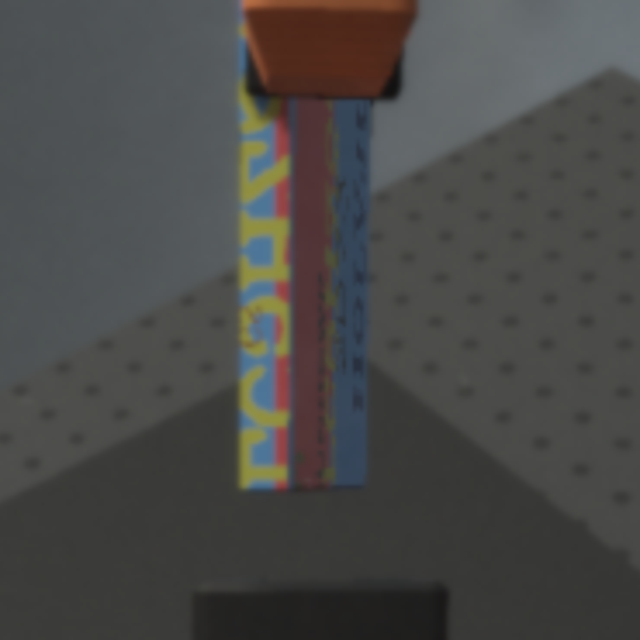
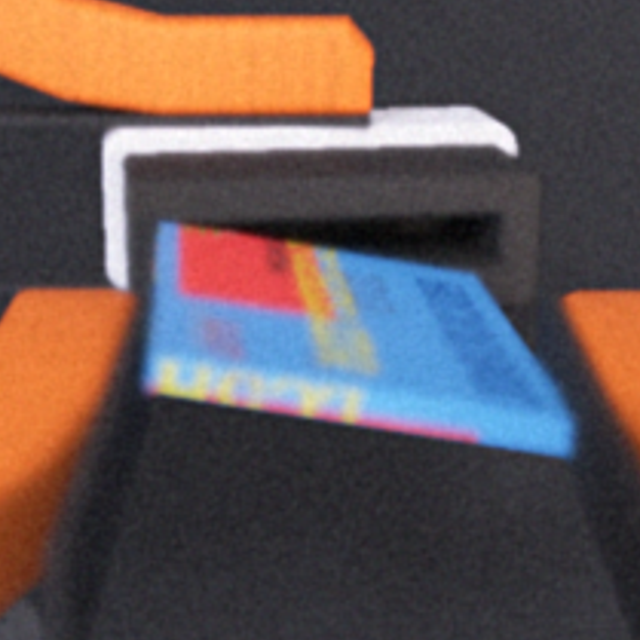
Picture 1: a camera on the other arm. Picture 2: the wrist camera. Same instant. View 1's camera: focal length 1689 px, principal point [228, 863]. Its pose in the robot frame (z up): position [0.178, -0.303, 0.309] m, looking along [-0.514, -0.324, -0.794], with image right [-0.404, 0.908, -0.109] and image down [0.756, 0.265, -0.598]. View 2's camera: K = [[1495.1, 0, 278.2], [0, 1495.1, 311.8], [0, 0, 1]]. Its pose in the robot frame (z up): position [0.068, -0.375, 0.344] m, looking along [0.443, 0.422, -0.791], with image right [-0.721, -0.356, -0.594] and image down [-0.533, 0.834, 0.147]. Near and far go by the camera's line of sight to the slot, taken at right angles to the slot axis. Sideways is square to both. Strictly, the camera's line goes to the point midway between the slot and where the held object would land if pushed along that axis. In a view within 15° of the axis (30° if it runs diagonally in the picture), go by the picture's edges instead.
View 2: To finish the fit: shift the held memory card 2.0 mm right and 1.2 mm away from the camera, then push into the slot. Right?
No. Tilt the held memory card's back end 3 degrees right, pivoting on its leading end. Turn it 11 degrees counterclockwise, as seen from its back end. Then make that move, and guide it straight in.

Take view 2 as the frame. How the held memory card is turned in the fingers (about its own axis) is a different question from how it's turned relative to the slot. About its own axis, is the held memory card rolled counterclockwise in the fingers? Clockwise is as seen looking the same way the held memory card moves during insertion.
no
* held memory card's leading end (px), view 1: [311, 490]
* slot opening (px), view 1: [312, 579]
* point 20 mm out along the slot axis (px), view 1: [314, 176]
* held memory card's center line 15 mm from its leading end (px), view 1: [313, 174]
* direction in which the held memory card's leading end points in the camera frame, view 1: [0.00, 0.97, 0.22]
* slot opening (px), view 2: [337, 247]
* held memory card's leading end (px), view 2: [316, 261]
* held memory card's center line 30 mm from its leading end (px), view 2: [361, 396]
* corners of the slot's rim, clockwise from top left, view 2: [169, 226], [501, 215], [499, 268], [171, 280]
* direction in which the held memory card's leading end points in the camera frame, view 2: [-0.06, -0.28, 0.96]
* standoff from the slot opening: 4.5 mm
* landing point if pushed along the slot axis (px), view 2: [308, 247]
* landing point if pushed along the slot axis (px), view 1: [310, 579]

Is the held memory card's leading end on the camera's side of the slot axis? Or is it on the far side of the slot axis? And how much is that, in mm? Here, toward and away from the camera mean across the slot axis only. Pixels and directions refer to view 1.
camera's side, 2.3 mm

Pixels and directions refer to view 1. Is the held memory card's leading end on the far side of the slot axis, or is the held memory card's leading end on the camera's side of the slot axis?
camera's side
